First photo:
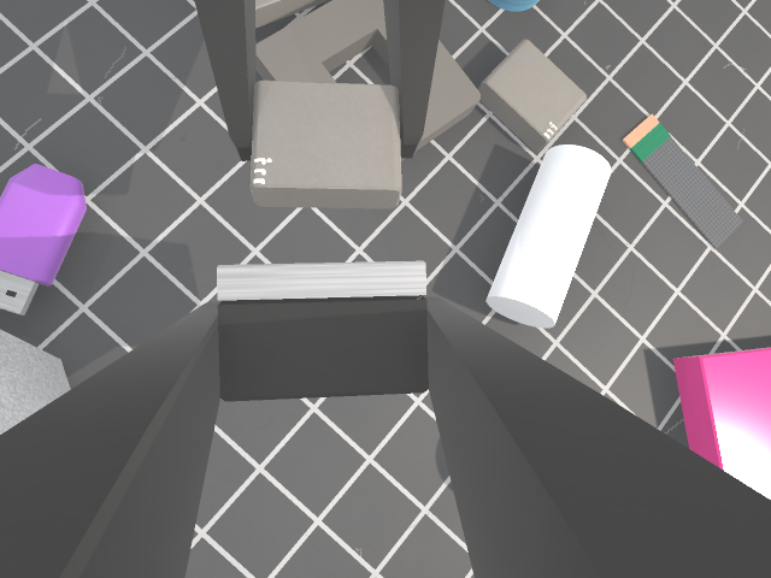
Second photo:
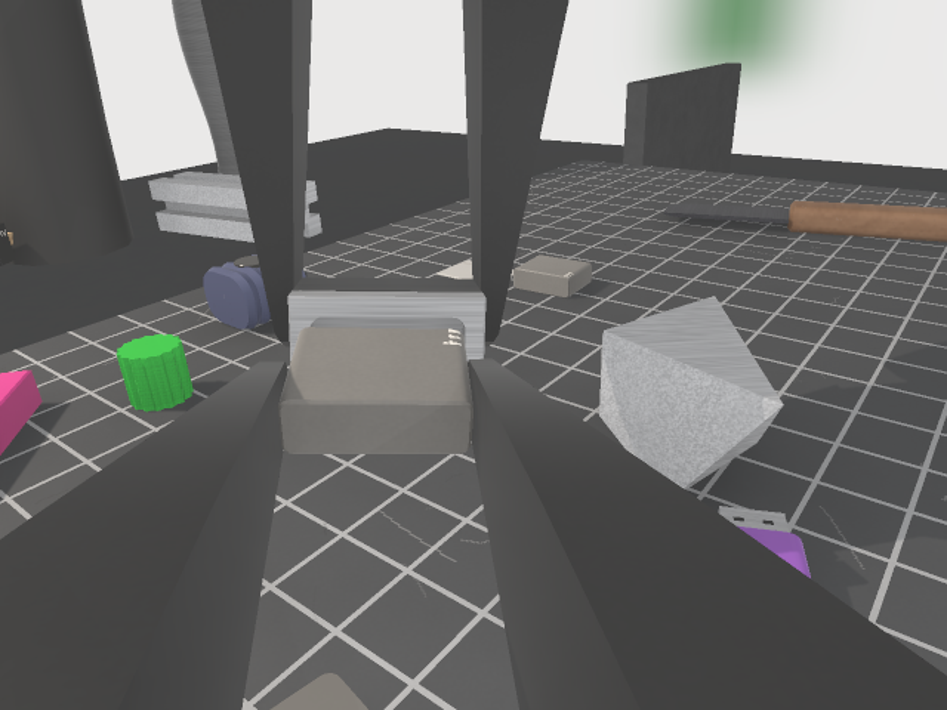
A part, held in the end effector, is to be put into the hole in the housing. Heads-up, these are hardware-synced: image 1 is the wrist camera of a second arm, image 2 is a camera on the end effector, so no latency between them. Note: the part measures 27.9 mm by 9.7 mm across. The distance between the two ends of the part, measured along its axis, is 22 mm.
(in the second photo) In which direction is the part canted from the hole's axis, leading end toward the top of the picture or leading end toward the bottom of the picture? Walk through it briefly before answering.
Leading end at (382, 351)
20 mm back along its center line: (377, 420)
If it were straight, that would be at (381, 387)
The difference has a component of 35.1 px toward the bottom of the picture
At about 6.48 px/mm, that's 35.1 / 6.48 = 5.4 mm
Its rear end leans asin(5.4 / 20) = 16° that way, so its leading end points toward the top of the picture
Answer: Up
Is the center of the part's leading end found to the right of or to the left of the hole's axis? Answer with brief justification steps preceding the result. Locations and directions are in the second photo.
Leading end at (382, 351), hole at (388, 345)
Gap along the axis ≈ 12.4 mm
Pushed straight in, it lands at (383, 335)
Its miss has a component of 5.2 px to the left
Scale that way ≈ 5.32 px/mm
Offset = 5.2 / 5.32 = 1.0 mm
Answer: Left
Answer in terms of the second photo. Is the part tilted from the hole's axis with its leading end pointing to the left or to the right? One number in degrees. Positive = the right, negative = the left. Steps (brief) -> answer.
Leading end at (382, 351)
20 mm back along its center line: (377, 420)
If it were straight, that would be at (381, 387)
The difference has a component of 5.0 px to the left
At about 6.9 px/mm, that's 5.0 / 6.9 = 0.7 mm
Its rear end leans asin(0.7 / 20) = 2° that way, so its leading end points to the right
Answer: 2
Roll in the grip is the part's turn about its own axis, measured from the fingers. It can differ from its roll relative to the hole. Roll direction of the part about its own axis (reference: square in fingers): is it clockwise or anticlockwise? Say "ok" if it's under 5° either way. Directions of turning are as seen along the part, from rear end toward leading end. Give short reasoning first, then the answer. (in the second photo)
Across its leading end, its midline runs from (302, 350) to (460, 352)
Square in the fingers, that would run from (302, 350) to (460, 352)
So it's rolled about 0°
Answer: ok
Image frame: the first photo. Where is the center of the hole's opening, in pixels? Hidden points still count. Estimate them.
(323, 264)
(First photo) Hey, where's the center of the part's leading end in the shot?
(327, 198)
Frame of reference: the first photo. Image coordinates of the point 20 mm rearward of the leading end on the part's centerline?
(327, 105)
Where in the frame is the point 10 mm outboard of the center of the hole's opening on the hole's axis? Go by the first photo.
(321, 212)
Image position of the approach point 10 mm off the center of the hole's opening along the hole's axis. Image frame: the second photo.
(388, 359)
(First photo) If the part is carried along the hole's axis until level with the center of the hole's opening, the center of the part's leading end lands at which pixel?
(328, 264)
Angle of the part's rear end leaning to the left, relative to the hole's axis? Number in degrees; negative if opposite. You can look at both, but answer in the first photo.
-2
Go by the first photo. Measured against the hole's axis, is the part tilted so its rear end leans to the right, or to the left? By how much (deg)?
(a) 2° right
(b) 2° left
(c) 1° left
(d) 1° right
a
